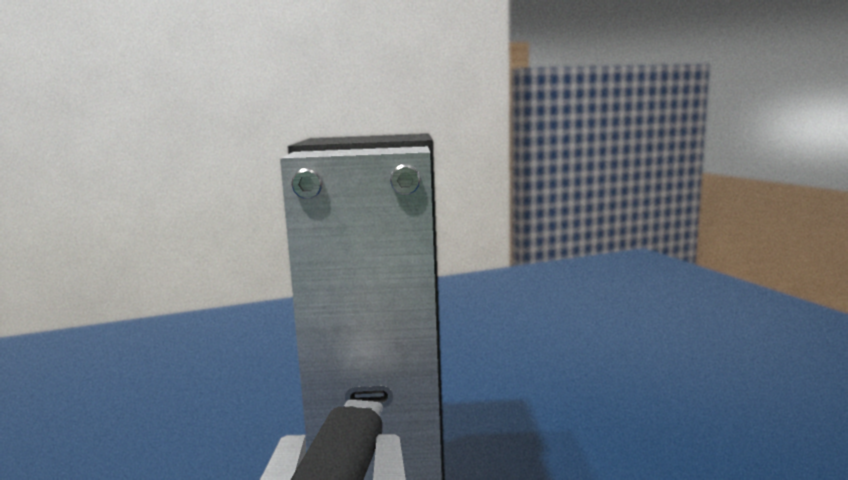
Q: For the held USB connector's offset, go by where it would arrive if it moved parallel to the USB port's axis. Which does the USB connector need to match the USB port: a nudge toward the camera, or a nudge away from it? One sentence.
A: It needs a nudge away from the camera.
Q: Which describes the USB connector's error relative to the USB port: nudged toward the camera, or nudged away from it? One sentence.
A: It's nudged toward the camera.
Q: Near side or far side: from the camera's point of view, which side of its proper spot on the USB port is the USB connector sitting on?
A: Near side
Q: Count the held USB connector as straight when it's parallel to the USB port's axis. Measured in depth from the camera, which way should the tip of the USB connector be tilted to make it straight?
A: Away from the camera
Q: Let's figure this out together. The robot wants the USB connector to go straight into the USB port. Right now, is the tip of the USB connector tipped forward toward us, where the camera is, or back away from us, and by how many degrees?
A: Forward toward us, 2 degrees.
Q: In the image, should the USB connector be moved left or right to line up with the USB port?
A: Right
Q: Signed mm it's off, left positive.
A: 0.7 mm
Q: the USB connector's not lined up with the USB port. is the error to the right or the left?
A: to the left
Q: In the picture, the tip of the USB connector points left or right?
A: right
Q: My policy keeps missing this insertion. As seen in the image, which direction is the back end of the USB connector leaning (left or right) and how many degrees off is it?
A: Left, 10 degrees
